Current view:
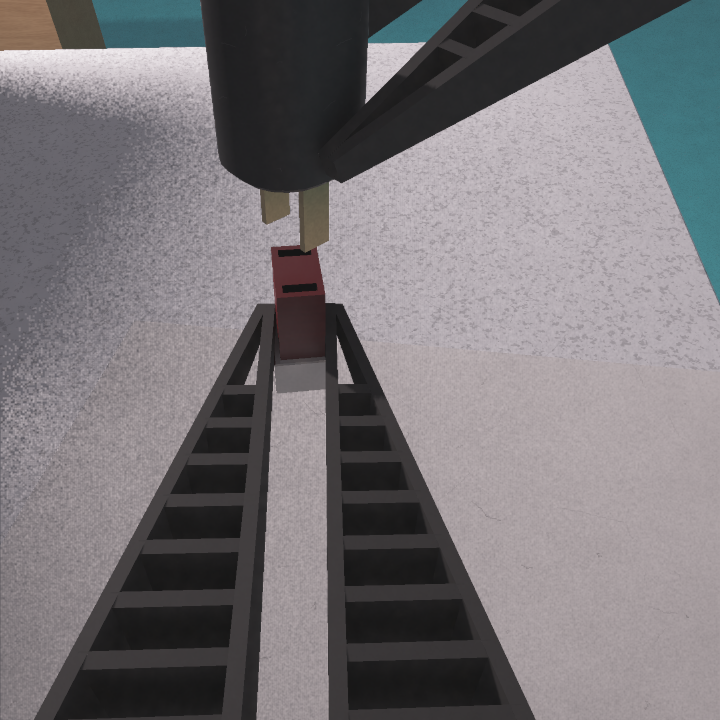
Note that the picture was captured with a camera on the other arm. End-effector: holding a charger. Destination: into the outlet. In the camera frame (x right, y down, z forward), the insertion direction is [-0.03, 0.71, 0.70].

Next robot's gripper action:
Turn the charger 33.8° clockwise, as seen from its tail end. Then slide it straight in.
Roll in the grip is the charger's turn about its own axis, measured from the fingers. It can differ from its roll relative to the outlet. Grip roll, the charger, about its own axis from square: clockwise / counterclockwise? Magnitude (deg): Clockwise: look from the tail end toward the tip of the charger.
0.0°
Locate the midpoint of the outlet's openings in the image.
(297, 269)
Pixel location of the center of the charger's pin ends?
(295, 232)
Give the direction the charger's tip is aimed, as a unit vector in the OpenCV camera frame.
[-0.03, 0.71, 0.70]
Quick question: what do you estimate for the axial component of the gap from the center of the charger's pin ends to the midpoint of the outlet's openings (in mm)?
9.7
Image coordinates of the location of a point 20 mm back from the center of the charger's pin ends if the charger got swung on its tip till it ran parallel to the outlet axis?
(291, 144)
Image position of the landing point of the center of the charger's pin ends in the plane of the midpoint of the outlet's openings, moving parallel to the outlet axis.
(296, 269)
